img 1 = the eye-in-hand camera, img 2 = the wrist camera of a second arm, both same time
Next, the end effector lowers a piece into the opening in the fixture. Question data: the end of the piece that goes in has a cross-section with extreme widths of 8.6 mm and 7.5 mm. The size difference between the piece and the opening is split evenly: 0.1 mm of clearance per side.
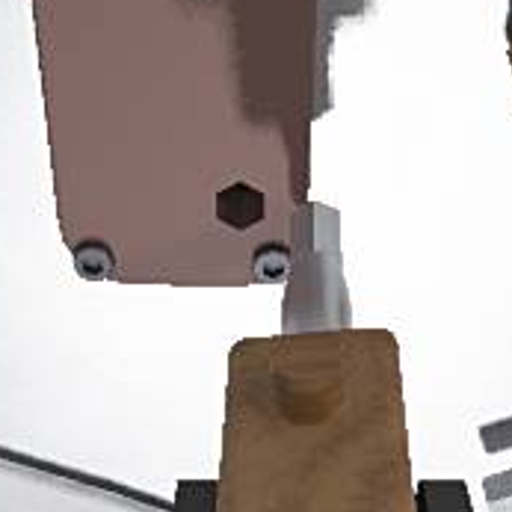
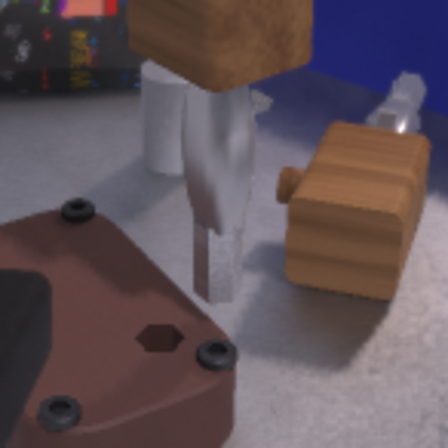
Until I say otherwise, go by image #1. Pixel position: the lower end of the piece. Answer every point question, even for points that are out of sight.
(316, 222)
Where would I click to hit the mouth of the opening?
(240, 206)
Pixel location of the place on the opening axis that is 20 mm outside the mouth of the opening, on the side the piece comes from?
(234, 276)
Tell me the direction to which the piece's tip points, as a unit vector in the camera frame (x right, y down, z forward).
[0.04, -0.66, 0.75]
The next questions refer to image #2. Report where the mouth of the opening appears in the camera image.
(160, 337)
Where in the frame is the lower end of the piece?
(217, 291)
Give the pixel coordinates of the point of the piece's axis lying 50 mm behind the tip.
(219, 23)
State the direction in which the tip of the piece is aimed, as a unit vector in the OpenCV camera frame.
[0.00, 0.85, 0.53]
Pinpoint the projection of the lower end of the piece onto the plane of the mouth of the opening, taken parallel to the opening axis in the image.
(217, 315)
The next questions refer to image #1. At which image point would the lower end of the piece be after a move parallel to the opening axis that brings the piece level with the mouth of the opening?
(315, 205)
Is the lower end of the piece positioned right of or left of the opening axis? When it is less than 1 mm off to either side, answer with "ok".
right
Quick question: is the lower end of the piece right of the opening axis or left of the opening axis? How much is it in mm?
right, 12 mm
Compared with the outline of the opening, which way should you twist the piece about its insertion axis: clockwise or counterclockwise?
Twist it clockwise.
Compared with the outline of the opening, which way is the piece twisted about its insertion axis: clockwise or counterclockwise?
It's twisted counterclockwise.
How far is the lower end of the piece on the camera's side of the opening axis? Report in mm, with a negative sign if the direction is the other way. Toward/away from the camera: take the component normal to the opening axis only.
1
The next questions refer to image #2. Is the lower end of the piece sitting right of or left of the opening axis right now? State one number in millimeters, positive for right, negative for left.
10
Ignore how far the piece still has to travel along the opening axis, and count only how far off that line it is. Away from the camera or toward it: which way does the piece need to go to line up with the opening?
toward
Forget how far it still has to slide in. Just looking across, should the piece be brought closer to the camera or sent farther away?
closer
